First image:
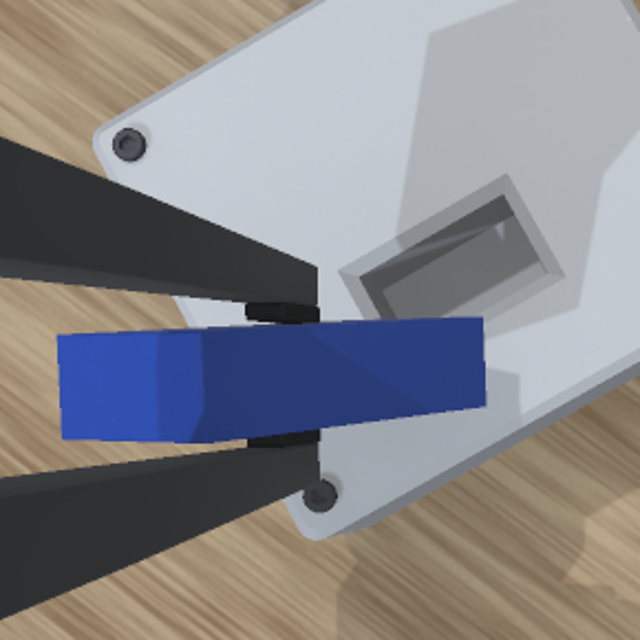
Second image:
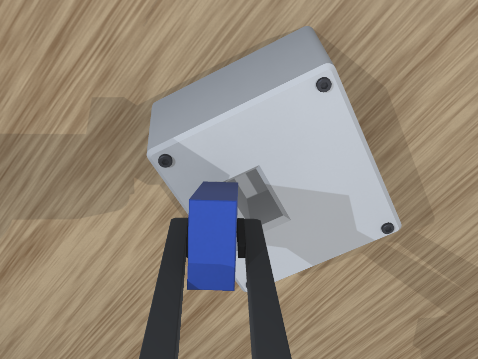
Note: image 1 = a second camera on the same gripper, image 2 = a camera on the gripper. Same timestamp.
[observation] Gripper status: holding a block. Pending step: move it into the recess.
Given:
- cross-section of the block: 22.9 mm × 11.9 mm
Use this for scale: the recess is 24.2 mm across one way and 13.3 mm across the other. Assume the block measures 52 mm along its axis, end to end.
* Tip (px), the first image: (417, 362)
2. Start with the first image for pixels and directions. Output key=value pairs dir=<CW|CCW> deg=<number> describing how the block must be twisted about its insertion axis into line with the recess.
dir=CCW deg=29
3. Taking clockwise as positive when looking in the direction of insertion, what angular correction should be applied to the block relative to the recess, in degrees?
-29°
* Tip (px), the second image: (220, 215)
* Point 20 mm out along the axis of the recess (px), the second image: (260, 238)
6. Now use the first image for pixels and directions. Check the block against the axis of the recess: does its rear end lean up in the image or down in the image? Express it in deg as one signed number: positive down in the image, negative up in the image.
6
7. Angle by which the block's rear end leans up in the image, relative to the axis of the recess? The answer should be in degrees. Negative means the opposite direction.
-6
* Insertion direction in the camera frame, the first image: [0.09, 0.05, 0.99]
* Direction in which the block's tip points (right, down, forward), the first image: [0.57, -0.06, 0.82]
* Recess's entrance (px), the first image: (451, 273)
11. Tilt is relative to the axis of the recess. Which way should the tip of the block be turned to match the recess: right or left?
Left
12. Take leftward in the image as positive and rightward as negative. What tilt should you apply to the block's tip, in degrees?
29°
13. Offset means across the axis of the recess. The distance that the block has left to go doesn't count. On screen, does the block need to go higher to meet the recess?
Yes
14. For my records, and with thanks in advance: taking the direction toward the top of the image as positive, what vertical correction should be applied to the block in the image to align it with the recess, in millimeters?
+13 mm
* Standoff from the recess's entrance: 11 mm
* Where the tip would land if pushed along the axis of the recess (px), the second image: (218, 196)
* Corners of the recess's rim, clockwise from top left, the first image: (355, 275), (501, 191), (547, 272), (400, 355)
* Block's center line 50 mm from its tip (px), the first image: (139, 386)
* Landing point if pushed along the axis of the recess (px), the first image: (428, 366)
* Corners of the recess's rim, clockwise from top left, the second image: (223, 187), (256, 171), (284, 218), (252, 232)
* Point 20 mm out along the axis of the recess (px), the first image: (431, 256)
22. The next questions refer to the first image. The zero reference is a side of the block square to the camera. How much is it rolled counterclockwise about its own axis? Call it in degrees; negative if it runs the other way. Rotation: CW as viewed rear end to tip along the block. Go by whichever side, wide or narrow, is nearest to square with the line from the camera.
-4
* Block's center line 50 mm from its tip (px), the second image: (212, 244)
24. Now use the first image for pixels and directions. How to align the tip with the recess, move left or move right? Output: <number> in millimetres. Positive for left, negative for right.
-3
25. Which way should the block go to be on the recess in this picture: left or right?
right
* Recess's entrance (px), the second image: (254, 203)
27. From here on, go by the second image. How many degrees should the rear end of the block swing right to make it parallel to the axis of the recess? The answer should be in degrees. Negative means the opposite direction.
1
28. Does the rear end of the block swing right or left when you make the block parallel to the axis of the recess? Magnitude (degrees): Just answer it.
Right, 1 degree
